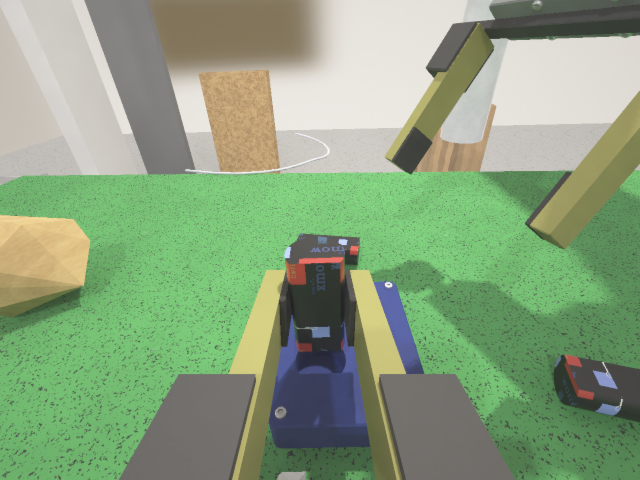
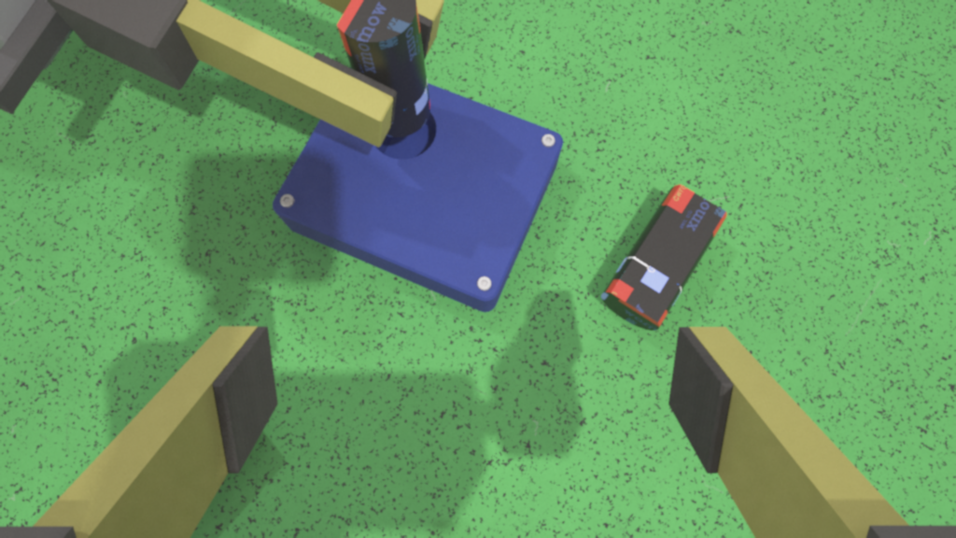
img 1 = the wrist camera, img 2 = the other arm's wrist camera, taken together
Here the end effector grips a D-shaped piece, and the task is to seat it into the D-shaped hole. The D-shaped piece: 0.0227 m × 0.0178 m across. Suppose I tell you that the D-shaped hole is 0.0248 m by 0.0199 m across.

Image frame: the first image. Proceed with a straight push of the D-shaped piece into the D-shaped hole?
Yes. It's lined up and straight, so push it straight in.
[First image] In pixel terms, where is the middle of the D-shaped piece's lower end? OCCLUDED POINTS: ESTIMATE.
[320, 339]
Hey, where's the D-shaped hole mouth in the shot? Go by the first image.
[320, 359]
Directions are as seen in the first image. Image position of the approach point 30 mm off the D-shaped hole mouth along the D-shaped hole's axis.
[318, 316]
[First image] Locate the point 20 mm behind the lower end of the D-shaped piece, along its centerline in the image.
[318, 308]
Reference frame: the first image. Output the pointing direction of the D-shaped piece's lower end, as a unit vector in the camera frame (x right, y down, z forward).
[0.04, 0.84, 0.54]
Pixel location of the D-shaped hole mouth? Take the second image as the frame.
[403, 129]
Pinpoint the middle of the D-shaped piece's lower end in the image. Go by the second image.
[398, 108]
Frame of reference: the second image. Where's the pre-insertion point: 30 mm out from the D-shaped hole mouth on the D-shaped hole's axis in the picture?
[392, 81]
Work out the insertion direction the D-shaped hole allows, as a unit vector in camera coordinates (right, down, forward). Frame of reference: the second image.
[0.00, 0.29, 0.96]
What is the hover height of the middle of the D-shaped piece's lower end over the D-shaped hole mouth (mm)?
14.9
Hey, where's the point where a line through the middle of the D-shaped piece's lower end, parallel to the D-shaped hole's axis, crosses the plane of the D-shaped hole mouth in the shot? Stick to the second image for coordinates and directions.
[403, 130]
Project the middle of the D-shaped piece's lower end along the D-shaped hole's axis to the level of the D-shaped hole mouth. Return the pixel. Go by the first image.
[321, 359]
